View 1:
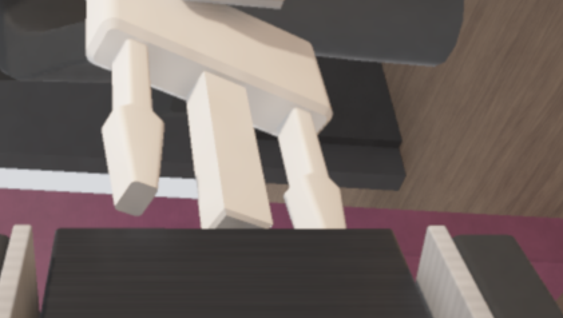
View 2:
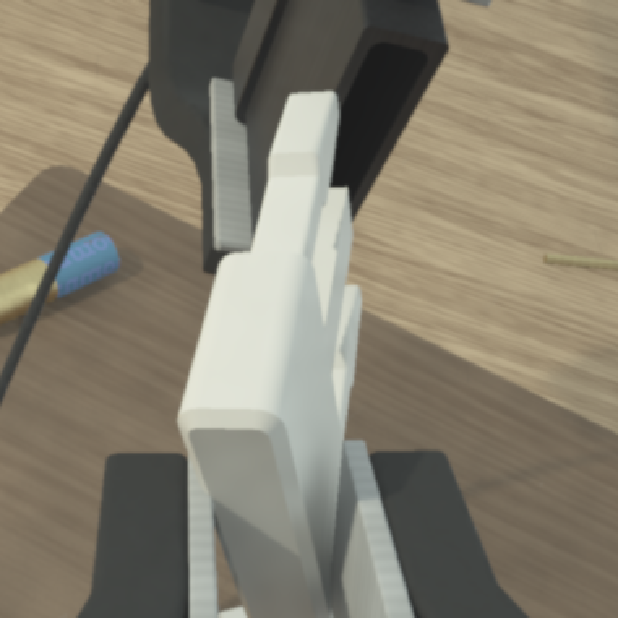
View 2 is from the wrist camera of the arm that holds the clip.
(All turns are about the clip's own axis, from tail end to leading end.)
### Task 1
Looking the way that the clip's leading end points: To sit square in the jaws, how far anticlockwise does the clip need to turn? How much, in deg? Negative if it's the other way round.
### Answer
-13
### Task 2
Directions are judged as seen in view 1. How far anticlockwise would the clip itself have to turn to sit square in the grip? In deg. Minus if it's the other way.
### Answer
13
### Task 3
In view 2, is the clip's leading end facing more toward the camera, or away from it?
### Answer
Away
